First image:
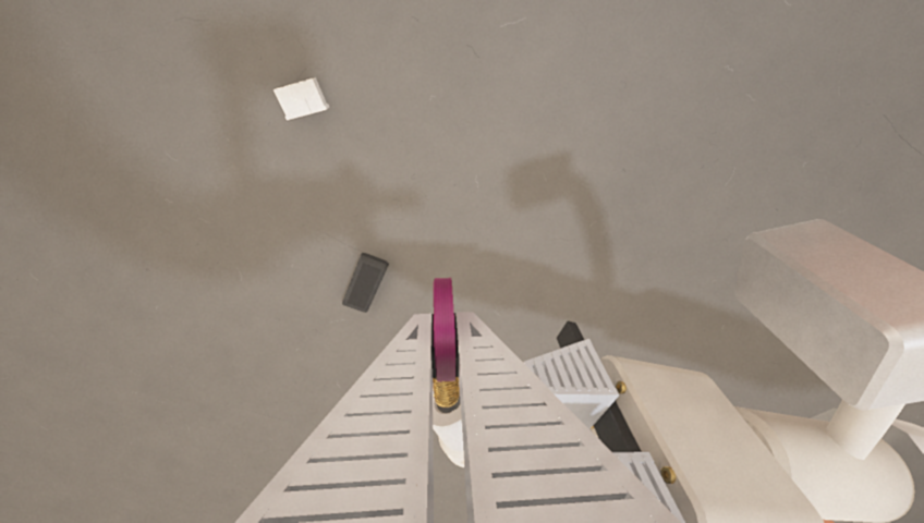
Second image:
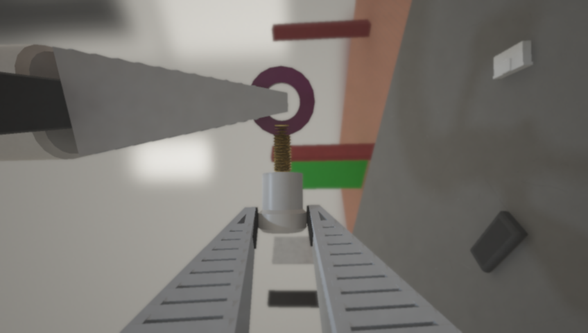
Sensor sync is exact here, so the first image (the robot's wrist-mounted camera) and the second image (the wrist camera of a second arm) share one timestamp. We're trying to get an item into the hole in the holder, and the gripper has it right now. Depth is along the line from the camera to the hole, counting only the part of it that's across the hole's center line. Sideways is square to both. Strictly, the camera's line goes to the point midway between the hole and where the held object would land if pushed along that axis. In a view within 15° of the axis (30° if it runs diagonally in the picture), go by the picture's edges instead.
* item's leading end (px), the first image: [446, 396]
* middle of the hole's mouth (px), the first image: [448, 399]
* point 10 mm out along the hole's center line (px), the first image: [435, 380]
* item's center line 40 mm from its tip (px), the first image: [443, 295]
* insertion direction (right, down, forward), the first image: [0.36, 0.77, 0.53]
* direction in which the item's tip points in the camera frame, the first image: [0.00, 0.84, 0.55]
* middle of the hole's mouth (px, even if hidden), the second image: [282, 173]
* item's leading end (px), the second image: [282, 170]
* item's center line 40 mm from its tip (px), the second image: [281, 72]
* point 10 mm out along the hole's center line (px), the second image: [282, 151]
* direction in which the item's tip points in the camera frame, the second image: [0.00, 0.97, 0.24]
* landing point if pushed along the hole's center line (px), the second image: [282, 173]
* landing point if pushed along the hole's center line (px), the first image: [448, 399]
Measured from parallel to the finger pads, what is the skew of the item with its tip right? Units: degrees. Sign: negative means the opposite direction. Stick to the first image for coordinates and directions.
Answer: 0
